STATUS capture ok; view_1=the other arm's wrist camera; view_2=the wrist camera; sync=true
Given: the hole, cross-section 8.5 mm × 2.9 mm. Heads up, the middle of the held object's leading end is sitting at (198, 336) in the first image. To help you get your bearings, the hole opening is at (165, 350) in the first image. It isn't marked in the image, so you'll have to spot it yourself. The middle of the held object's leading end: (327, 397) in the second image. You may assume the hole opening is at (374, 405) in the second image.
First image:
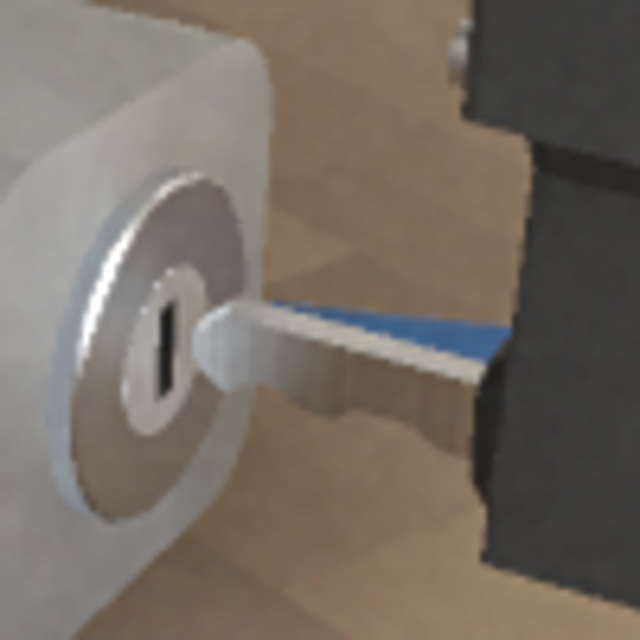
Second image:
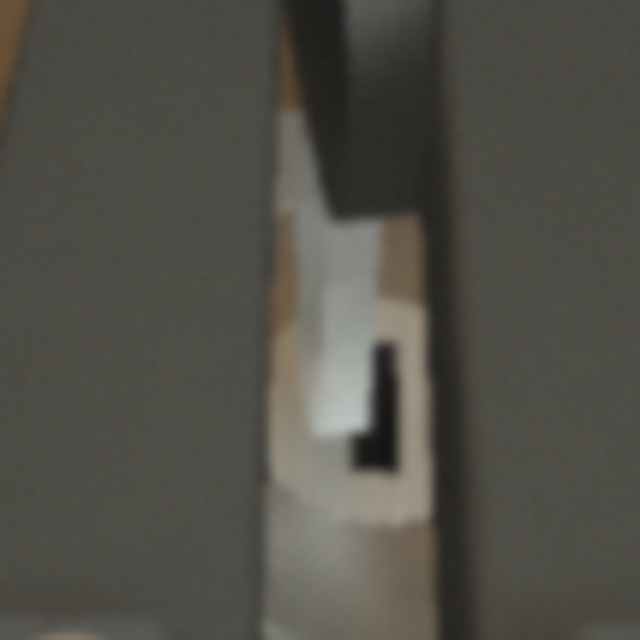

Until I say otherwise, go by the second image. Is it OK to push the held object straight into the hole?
Not yet. Swing the held object's rear end 3° right, pivoting on its leading end. Turn it 10° clockwise, as seen from its rear end. Move the held object 2.8 mm right and 0.9 mm away from the camera. Then slide it straight in.
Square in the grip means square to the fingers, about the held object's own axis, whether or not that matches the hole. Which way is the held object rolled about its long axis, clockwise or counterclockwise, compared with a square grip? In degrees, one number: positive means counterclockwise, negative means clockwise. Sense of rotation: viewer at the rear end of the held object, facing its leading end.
10
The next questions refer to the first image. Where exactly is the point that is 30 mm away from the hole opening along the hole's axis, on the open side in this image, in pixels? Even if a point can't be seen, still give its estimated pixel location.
(507, 442)
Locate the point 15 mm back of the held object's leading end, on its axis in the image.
(367, 383)
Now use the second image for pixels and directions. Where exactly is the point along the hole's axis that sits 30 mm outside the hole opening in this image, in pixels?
(437, 77)
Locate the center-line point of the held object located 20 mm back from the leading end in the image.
(338, 175)
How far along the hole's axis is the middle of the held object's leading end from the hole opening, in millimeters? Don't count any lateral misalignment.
1.4 mm
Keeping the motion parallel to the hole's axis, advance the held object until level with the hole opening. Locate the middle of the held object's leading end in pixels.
(325, 410)
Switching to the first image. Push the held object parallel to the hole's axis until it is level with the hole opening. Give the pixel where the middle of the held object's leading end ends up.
(182, 332)
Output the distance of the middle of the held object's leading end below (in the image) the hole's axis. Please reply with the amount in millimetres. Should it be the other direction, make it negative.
-1.8
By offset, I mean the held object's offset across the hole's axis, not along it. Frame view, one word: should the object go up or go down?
down
